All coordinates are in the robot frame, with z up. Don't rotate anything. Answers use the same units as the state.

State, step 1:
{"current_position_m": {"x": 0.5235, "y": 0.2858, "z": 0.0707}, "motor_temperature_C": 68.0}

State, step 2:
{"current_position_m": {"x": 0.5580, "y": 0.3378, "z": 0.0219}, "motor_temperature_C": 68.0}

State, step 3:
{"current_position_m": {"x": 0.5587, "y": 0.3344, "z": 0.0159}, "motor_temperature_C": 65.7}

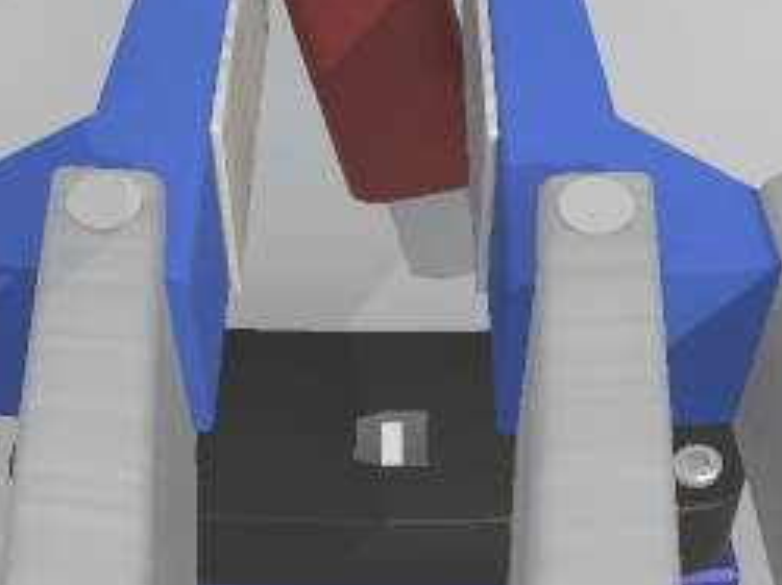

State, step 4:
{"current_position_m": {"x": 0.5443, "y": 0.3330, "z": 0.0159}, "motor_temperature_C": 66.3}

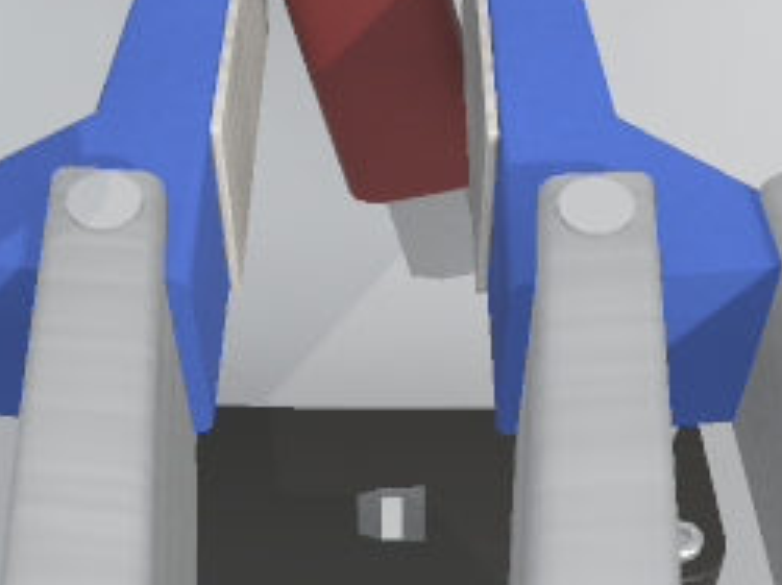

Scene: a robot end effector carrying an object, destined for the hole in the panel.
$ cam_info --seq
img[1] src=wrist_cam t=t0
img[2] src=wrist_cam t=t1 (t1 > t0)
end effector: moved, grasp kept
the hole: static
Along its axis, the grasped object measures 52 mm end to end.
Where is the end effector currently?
{"x": 0.5443, "y": 0.3330, "z": 0.0159}

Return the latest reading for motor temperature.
66.3 C

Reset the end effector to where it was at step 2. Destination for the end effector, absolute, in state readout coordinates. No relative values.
{"x": 0.5580, "y": 0.3378, "z": 0.0219}
